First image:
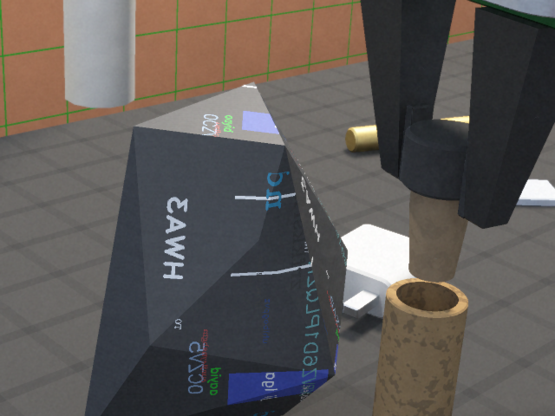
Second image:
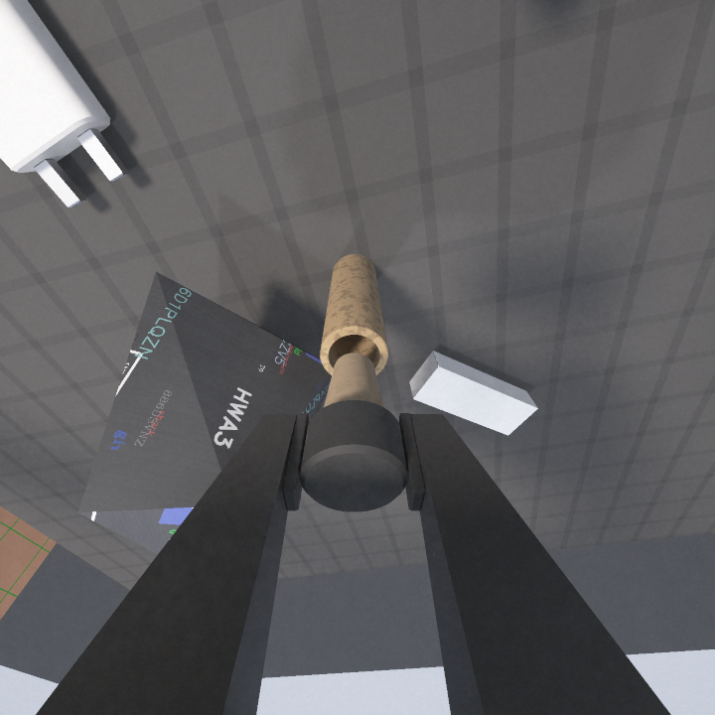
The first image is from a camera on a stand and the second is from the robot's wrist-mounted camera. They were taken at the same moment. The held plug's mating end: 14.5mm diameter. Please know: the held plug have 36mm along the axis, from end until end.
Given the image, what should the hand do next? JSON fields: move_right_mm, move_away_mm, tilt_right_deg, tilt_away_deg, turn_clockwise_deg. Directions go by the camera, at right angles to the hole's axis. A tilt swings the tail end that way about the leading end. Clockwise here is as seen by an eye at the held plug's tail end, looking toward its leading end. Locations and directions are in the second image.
{"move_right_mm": 0.0, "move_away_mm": 0.3, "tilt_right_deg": 0, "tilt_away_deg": 0, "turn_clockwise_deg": 0}
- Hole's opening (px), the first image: (427, 296)
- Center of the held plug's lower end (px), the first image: (431, 271)
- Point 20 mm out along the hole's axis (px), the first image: (437, 222)
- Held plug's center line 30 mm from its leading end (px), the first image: (446, 156)
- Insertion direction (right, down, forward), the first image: [-0.06, 0.92, 0.40]
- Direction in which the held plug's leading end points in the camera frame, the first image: [-0.06, 0.92, 0.40]
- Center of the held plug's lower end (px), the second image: (354, 369)
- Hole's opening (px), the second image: (354, 356)
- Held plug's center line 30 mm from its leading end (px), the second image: (353, 458)
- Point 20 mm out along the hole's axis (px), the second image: (354, 403)
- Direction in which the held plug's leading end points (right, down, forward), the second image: [0.00, -0.57, 0.82]
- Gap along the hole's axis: 6.7 mm
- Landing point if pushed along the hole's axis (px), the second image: (354, 355)
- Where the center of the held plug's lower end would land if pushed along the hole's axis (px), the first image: (428, 295)
